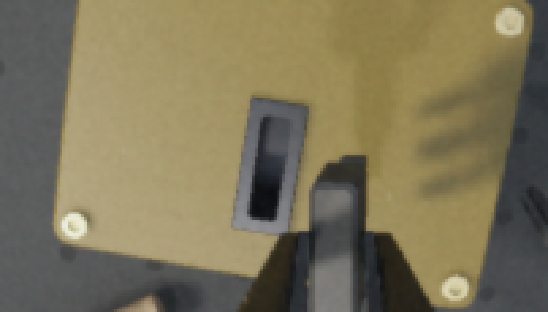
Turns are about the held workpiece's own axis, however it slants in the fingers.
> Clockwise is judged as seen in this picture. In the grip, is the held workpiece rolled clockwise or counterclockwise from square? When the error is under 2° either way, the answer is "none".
none
